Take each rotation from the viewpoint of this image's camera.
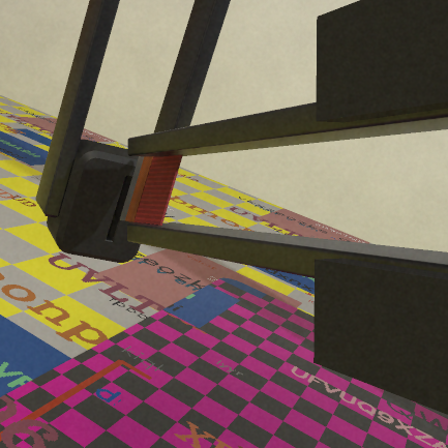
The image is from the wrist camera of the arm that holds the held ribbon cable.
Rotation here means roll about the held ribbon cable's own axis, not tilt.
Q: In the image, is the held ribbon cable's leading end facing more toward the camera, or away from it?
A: away

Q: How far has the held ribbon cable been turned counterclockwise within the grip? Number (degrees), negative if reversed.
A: -18

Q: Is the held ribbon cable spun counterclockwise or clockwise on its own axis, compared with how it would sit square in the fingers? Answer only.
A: clockwise
